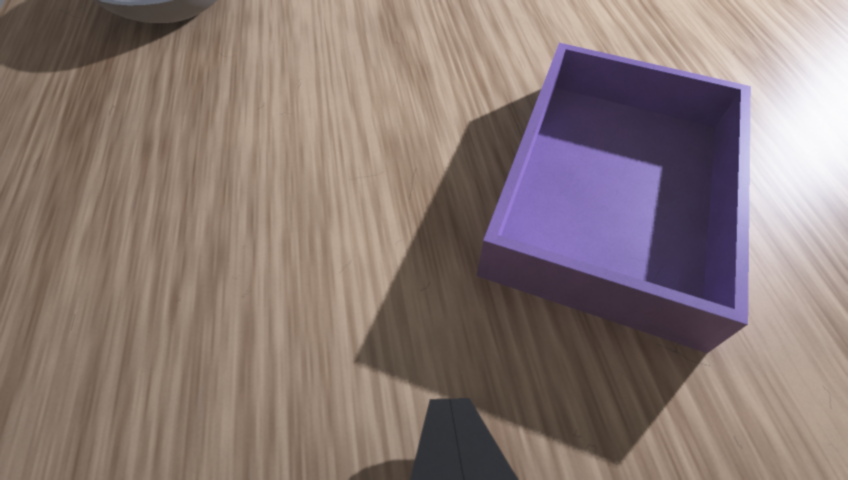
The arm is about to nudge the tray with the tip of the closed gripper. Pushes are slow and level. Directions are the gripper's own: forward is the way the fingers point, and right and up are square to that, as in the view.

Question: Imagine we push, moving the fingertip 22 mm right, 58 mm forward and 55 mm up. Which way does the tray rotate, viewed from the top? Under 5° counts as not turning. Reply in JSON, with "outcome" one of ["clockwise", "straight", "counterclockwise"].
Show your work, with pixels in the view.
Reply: The push goes from (449, 407) to (492, 203).
In the view, it goes mostly up.
The center of mass is at (618, 181).
The push's line passes left of the center of mass.
Pushing up, left of the center of mass, turns it clockwise.
Answer: {"outcome": "clockwise"}
